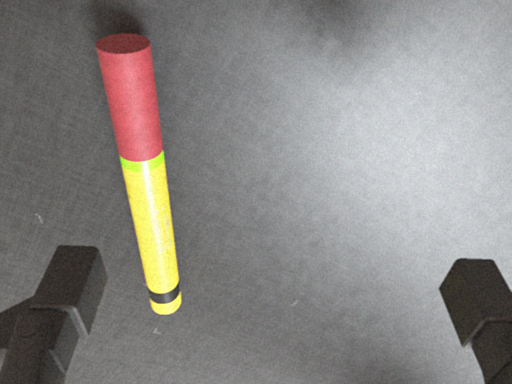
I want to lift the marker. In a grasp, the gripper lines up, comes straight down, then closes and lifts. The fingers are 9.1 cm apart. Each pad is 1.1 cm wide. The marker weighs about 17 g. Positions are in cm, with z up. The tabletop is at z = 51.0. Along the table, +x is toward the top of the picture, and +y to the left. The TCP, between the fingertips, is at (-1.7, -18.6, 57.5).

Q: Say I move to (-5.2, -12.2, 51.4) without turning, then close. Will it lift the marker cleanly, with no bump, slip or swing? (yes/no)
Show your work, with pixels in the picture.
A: Open fingertips: (16, 202) and (226, 210)
Their height above the table: 0.4 cm
Way in: clear.
The fingers overlap it by 1.2 cm from their tips.
Width at the pads: 1.5 cm
Once gripped, the pads press on it head-on.
Weight: about 17 g
Center of mass: (150, 206), 0.4 cm horizontally from the middle of where it's gripped
The pads can hold that.
Answer: yes

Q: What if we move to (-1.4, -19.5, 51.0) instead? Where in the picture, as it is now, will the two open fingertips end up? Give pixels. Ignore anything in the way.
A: (174, 121) and (411, 131)
